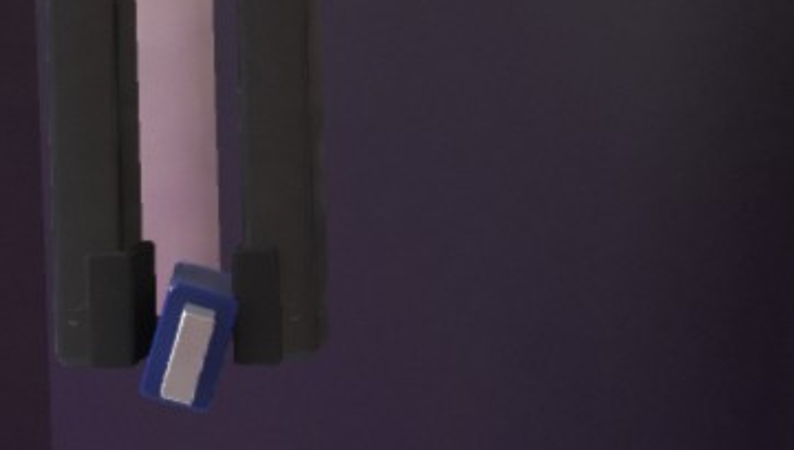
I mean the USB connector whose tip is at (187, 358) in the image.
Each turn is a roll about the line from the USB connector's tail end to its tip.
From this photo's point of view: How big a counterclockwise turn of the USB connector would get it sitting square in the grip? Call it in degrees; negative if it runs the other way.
+18

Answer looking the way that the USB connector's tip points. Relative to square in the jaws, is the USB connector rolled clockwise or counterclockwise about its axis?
counterclockwise

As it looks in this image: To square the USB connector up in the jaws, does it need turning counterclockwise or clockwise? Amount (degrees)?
counterclockwise, 18°
